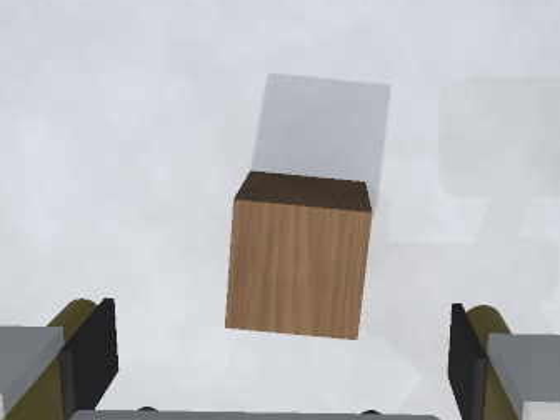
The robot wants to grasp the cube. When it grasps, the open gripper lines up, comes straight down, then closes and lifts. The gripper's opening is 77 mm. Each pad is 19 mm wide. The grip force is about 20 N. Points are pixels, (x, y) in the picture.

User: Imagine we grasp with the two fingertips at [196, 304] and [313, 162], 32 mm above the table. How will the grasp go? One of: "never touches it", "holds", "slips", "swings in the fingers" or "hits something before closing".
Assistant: slips
